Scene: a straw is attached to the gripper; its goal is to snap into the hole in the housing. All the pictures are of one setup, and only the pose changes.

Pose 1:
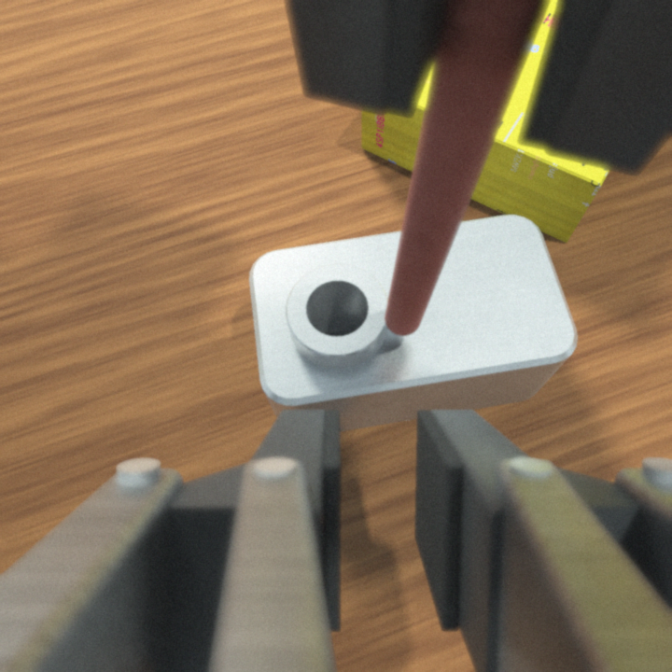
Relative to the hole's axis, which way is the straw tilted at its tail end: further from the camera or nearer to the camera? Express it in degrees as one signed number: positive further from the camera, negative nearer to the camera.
-7

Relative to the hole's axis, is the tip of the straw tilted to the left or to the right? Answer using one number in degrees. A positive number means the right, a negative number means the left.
-1

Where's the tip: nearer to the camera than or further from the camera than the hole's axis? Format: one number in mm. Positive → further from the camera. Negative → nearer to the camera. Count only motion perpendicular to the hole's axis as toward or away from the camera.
-3
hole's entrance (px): (337, 307)
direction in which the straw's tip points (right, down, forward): [0.01, 0.29, 0.96]

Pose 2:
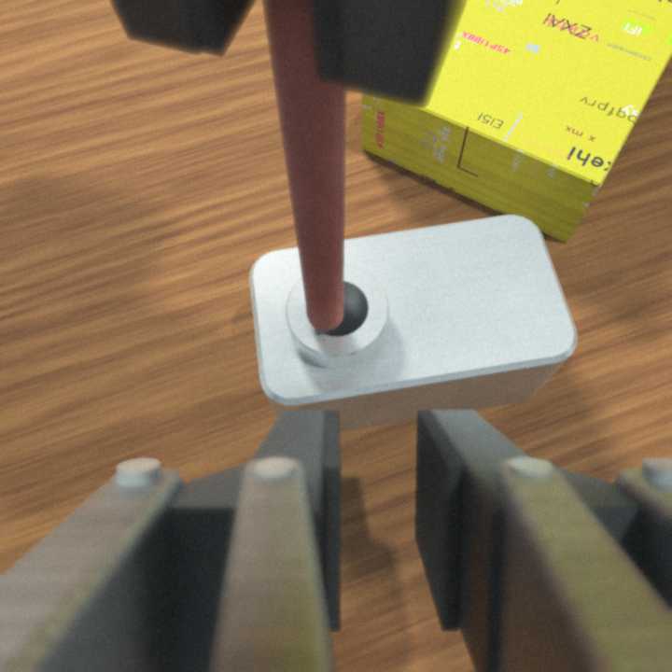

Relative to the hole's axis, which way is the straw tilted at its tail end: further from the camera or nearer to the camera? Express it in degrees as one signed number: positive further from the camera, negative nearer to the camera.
-3

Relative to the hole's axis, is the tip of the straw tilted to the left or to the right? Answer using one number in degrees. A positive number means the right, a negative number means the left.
-1

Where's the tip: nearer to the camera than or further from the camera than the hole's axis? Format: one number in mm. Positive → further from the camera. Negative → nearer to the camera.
-2
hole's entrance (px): (337, 307)
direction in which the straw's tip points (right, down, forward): [0.00, 0.36, 0.93]

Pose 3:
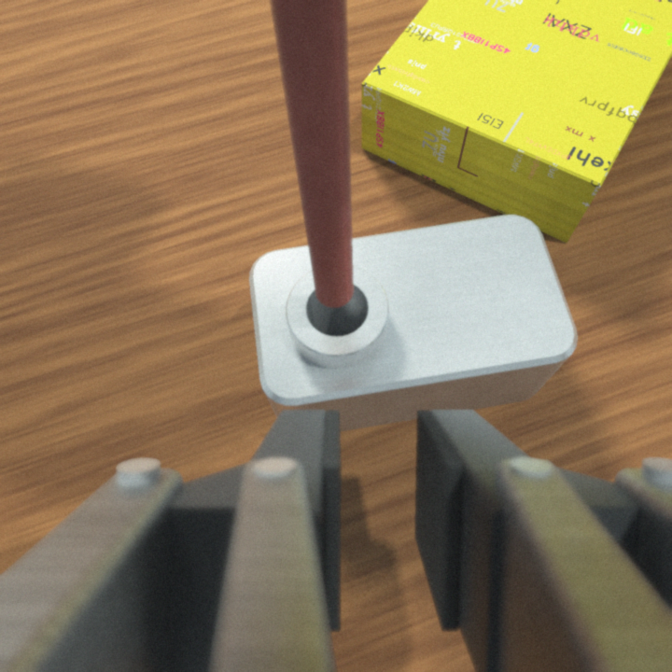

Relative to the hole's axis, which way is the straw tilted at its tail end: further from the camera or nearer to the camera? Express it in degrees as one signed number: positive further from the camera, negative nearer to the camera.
0

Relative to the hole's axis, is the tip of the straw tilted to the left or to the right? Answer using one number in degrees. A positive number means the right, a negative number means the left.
0

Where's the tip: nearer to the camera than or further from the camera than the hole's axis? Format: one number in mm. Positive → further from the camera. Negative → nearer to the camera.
-1
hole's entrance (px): (337, 307)
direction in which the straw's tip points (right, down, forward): [0.03, 0.41, 0.91]

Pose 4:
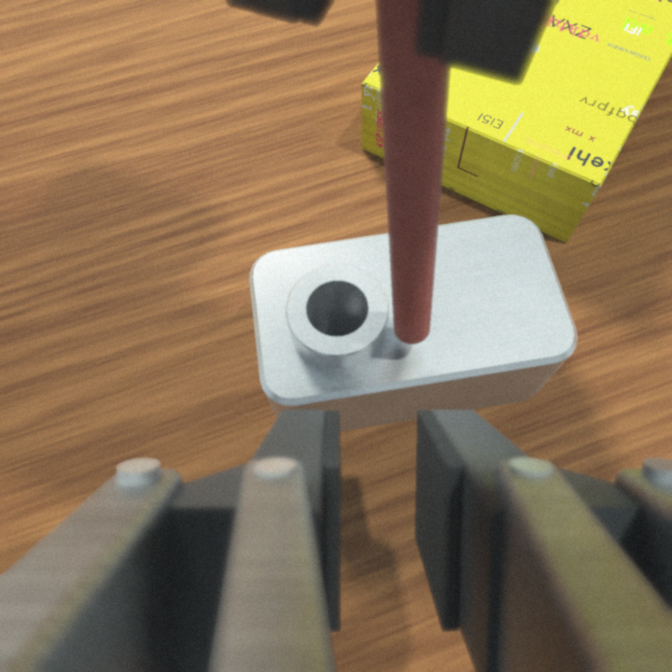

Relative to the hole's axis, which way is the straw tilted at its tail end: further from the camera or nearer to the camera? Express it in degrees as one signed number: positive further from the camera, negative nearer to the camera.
1

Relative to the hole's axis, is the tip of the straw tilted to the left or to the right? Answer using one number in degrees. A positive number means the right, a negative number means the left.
4

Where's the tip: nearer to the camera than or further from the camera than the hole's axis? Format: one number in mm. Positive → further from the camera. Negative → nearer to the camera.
-5
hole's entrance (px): (337, 307)
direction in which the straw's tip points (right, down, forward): [0.10, 0.43, 0.90]

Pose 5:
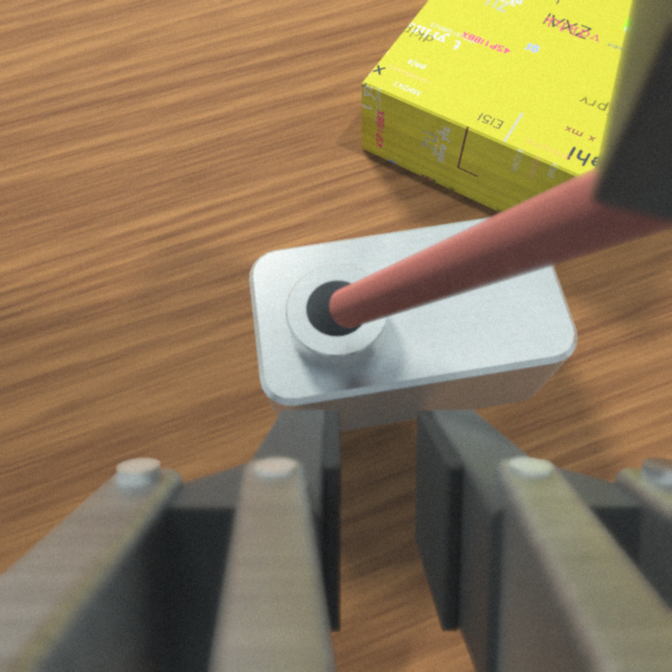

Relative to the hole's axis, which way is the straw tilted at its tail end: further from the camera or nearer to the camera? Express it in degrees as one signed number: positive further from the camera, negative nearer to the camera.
-18

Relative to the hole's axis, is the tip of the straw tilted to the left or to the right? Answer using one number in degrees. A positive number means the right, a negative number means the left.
-25

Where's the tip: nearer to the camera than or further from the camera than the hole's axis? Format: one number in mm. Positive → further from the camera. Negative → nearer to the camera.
-8
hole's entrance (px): (337, 307)
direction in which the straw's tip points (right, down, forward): [-0.41, 0.13, 0.90]
